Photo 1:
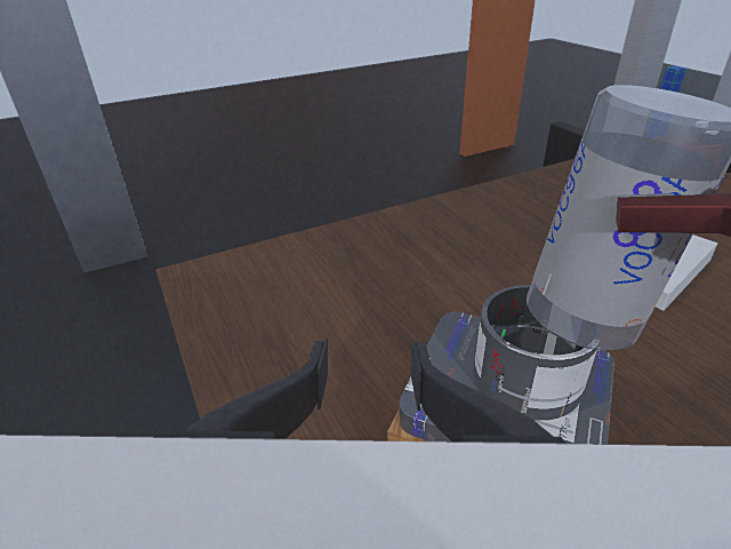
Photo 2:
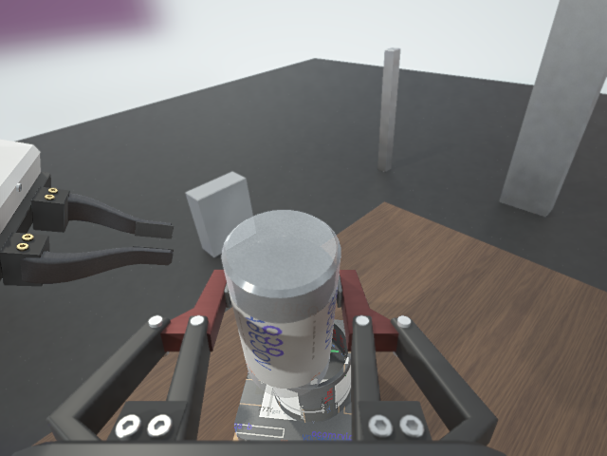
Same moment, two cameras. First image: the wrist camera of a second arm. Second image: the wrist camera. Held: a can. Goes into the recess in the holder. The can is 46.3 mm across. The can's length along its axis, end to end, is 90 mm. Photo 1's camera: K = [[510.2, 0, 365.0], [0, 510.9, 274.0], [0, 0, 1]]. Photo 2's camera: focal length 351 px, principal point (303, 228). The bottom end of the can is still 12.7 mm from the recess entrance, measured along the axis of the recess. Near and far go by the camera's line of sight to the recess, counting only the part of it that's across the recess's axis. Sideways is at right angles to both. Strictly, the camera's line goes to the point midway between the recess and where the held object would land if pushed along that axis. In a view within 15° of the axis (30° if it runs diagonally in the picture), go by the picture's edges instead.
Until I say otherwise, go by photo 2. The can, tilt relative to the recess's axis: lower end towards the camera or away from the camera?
Away
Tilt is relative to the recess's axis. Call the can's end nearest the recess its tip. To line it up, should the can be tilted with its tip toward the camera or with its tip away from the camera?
Tilt it 8° with its tip toward the camera.
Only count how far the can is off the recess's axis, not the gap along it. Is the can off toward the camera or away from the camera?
toward the camera
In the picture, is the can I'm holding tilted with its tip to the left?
Yes
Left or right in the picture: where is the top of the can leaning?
Right
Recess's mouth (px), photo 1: (540, 318)
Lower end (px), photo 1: (579, 316)
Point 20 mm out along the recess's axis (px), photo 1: (547, 283)
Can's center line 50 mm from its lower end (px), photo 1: (625, 210)
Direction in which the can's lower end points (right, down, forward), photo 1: [-0.11, 0.83, 0.54]
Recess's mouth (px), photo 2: (308, 347)
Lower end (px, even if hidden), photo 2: (288, 356)
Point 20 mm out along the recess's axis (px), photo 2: (306, 326)
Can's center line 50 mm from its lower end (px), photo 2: (285, 304)
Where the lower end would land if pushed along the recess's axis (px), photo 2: (290, 369)
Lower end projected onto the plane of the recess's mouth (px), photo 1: (573, 339)
